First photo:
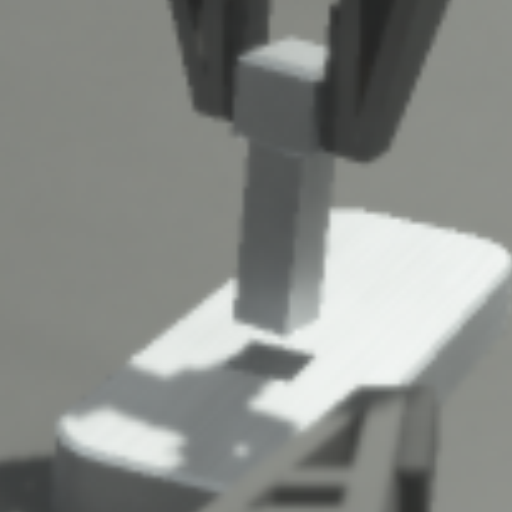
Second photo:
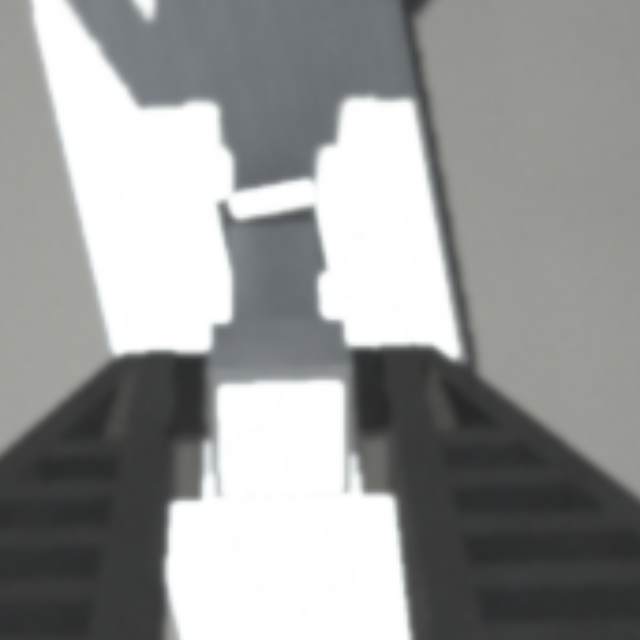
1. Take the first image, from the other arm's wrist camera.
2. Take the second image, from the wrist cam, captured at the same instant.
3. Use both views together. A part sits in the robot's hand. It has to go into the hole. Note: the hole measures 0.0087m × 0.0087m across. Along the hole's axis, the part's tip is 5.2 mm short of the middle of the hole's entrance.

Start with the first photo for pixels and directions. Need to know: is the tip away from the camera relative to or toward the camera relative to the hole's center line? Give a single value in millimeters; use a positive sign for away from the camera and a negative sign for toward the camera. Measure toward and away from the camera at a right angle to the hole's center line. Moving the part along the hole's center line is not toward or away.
0
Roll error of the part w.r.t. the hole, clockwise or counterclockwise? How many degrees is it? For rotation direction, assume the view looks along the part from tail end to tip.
10° clockwise
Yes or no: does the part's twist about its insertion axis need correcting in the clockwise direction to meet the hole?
No
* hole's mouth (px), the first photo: (269, 359)
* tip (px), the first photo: (276, 320)
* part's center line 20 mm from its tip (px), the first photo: (290, 169)
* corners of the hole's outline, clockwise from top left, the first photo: (222, 364), (251, 339), (316, 355), (288, 381)
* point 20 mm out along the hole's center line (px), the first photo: (284, 210)
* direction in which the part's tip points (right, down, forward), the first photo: [-0.13, 0.94, 0.32]
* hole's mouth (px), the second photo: (272, 236)
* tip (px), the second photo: (272, 263)
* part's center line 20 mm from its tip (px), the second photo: (277, 357)
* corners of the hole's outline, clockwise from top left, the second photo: (214, 201), (310, 182), (328, 272), (234, 290)
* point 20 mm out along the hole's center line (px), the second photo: (276, 326)
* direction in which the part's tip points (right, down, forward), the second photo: [-0.04, -0.31, 0.95]
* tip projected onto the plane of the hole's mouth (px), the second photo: (271, 241)
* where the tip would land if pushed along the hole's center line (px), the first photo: (272, 358)
